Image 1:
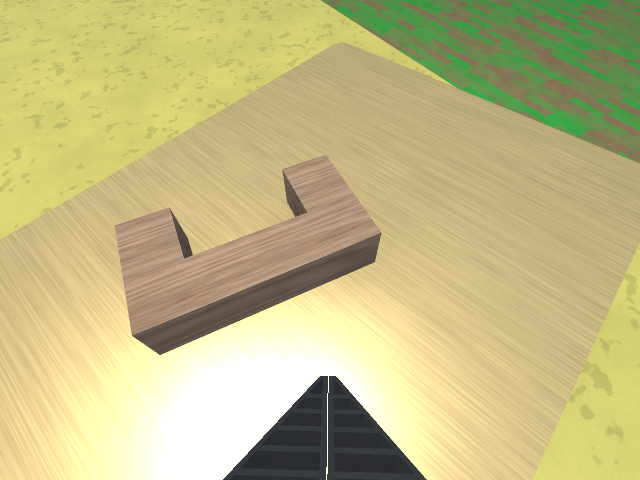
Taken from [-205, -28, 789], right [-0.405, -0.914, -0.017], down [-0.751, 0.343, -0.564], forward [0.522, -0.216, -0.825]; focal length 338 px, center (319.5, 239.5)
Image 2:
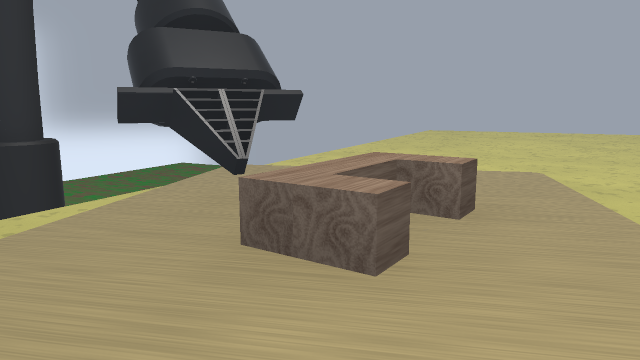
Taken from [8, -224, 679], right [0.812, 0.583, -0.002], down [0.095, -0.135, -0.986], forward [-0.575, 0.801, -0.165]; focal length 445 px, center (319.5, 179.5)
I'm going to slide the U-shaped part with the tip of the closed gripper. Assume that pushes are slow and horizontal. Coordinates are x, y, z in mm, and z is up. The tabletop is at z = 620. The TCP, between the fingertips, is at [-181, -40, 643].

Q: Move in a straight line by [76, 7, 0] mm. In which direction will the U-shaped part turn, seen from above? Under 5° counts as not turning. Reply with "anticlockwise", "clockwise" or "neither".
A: neither
